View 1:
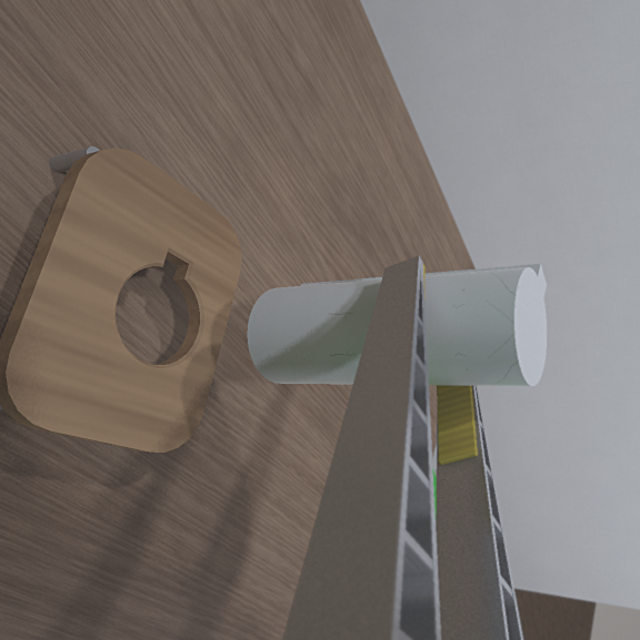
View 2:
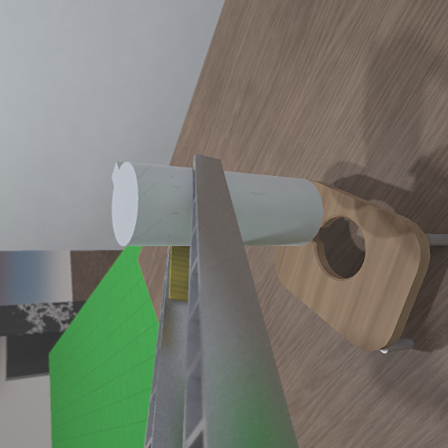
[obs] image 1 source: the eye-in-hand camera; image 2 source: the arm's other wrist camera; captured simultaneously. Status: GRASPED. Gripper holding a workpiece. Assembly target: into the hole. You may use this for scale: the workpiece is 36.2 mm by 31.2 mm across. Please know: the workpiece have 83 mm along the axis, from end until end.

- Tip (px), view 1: [281, 335]
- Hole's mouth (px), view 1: [163, 315]
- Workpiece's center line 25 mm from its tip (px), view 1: [345, 333]
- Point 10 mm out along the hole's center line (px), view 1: [185, 314]
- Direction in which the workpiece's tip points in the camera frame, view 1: [-0.90, 0.04, 0.44]
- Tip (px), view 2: [297, 212]
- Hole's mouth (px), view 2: [338, 247]
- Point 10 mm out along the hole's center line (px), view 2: [323, 247]
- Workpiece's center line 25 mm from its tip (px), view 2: [253, 210]
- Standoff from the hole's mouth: 34.3 mm
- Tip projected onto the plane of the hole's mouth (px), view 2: [350, 214]
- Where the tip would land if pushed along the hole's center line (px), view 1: [204, 338]
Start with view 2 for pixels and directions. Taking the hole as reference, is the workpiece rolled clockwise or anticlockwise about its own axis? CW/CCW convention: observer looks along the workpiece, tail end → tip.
Clockwise
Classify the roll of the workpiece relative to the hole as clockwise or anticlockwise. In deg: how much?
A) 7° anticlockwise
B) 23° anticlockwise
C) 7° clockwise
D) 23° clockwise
D
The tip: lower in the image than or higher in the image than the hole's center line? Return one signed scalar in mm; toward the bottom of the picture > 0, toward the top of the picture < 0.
-16.8
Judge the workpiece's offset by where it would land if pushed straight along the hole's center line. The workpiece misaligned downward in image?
No
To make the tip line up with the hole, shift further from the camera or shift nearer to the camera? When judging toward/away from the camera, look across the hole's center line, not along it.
Further
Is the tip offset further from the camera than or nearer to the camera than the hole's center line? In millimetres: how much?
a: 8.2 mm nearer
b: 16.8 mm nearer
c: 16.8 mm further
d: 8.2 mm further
a
